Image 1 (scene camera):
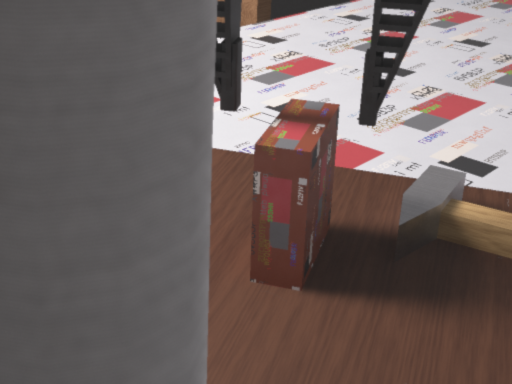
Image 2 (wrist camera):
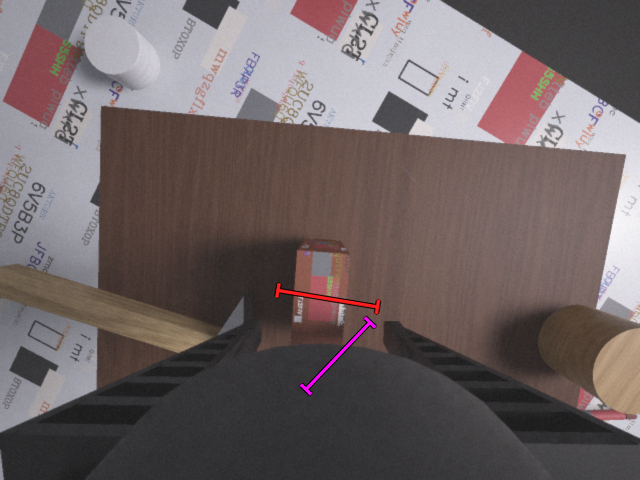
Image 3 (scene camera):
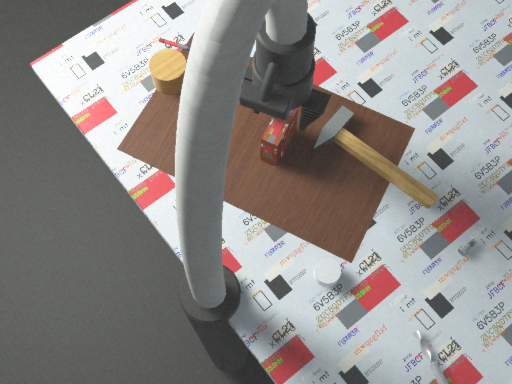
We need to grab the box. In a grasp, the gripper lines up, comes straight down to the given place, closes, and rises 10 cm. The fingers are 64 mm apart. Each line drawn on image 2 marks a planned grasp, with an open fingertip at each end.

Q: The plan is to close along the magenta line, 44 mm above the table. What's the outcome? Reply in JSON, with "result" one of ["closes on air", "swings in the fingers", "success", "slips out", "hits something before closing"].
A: {"result": "slips out"}
